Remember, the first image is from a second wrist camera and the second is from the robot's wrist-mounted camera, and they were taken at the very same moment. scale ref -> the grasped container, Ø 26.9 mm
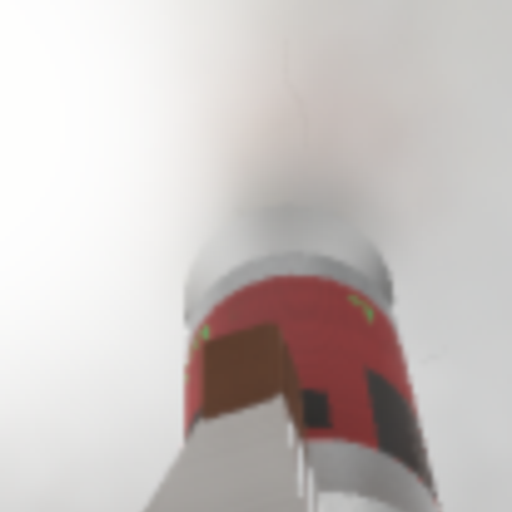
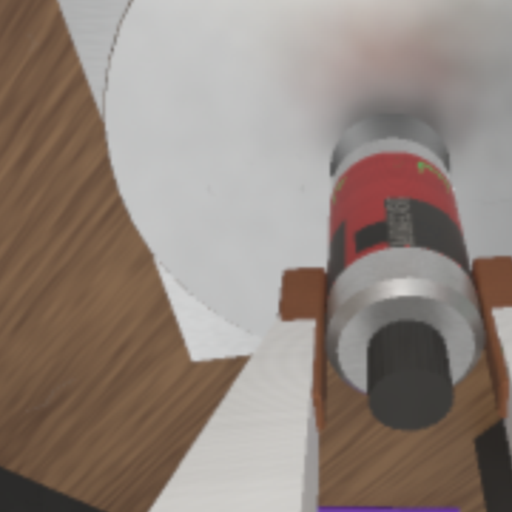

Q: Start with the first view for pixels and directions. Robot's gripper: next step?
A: It's lined up and straight, so guide it straight in.
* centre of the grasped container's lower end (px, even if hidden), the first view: [292, 343]
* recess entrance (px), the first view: [289, 306]
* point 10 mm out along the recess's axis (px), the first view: [292, 341]
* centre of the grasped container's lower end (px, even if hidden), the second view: [391, 191]
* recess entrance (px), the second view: [390, 171]
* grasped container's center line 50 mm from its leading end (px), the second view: [404, 331]
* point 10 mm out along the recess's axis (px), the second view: [392, 191]
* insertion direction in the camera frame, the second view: [-0.08, -0.63, 0.77]
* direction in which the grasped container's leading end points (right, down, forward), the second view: [-0.08, -0.63, 0.77]
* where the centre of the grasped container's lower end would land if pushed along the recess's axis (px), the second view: [389, 170]
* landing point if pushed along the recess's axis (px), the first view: [289, 308]
